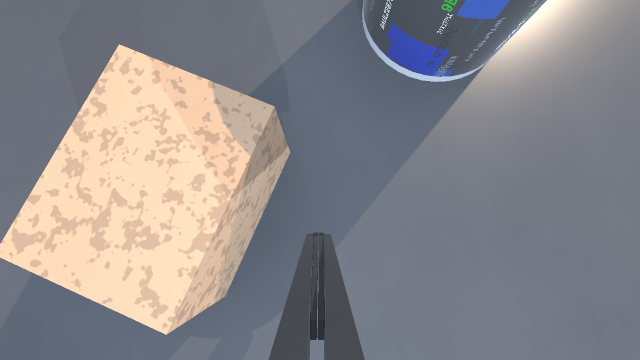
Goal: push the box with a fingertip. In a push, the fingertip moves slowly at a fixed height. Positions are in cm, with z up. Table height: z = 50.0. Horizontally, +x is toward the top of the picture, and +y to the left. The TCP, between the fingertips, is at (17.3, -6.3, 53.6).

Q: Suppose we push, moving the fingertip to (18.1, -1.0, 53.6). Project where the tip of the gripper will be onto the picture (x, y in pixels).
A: (164, 216)

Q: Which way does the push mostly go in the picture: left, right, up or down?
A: left

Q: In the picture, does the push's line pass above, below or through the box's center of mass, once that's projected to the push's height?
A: Below it

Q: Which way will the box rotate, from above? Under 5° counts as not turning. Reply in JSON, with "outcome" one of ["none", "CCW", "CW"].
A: {"outcome": "CW"}

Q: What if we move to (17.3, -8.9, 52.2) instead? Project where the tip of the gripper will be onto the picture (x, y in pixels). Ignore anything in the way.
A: (387, 240)

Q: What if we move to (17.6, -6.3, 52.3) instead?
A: (320, 233)
